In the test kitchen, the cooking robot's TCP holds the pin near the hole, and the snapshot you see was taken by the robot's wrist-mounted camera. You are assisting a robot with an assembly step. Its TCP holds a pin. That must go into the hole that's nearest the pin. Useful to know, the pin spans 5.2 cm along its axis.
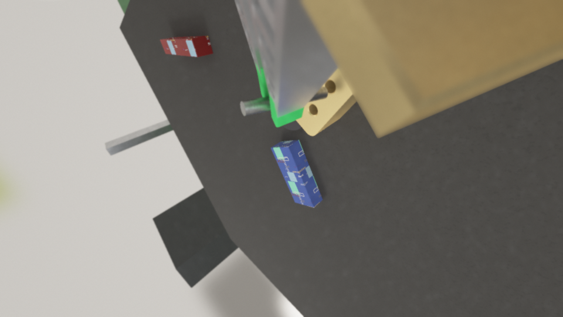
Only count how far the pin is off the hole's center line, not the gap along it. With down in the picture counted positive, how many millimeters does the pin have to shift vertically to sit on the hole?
-1.5 mm
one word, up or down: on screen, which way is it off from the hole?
down
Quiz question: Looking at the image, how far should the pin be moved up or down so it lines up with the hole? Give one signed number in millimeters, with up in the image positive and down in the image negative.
+1.5 mm
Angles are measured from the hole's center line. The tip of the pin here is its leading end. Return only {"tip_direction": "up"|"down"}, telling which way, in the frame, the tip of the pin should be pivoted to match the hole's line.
{"tip_direction": "up"}
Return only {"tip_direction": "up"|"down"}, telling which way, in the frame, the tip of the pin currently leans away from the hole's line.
{"tip_direction": "down"}
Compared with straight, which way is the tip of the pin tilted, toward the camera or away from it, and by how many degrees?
Toward the camera, 9°
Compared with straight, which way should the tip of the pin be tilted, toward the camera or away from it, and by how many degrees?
Away from the camera, 9°
